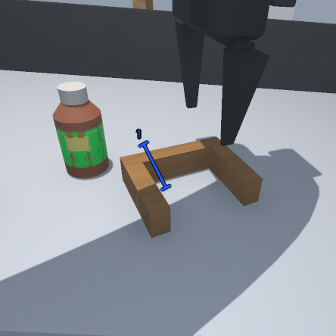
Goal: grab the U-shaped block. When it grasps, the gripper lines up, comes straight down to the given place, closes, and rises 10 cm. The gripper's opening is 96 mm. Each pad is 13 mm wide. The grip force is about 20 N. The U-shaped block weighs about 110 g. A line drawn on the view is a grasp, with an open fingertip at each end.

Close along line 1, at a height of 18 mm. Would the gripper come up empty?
No.
